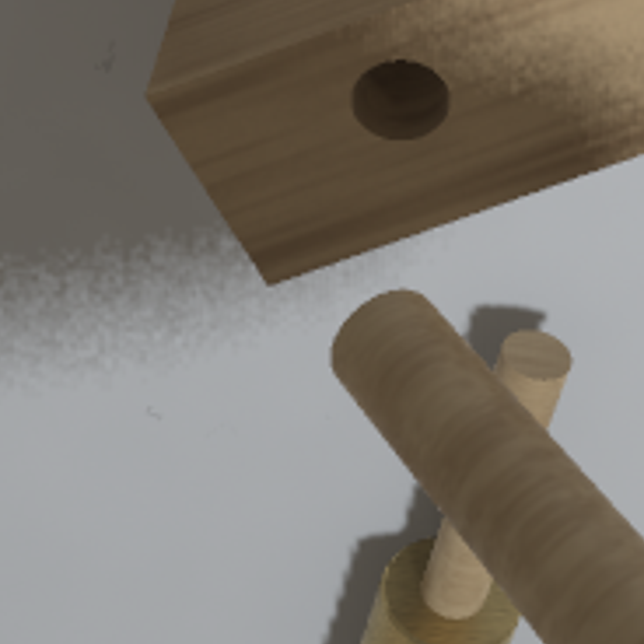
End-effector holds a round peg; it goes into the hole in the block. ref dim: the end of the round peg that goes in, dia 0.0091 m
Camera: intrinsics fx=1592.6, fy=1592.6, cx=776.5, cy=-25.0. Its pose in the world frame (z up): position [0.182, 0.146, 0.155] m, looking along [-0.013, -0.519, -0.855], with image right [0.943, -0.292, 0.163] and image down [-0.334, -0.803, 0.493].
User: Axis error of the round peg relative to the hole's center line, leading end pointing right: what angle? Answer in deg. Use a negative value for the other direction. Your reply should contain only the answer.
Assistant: -29
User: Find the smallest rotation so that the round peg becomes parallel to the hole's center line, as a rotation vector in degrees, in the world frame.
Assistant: [-9, -28, 0]
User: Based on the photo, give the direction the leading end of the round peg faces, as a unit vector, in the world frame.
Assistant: [-0.47, 0.15, -0.87]
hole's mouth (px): (400, 101)
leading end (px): (384, 339)
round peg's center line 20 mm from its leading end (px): (513, 493)
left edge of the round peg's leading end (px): (330, 355)
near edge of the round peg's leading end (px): (384, 292)
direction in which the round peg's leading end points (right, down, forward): [-0.62, -0.39, 0.67]
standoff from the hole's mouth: 34.0 mm
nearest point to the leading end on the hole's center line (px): (384, 340)
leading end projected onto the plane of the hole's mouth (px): (400, 100)
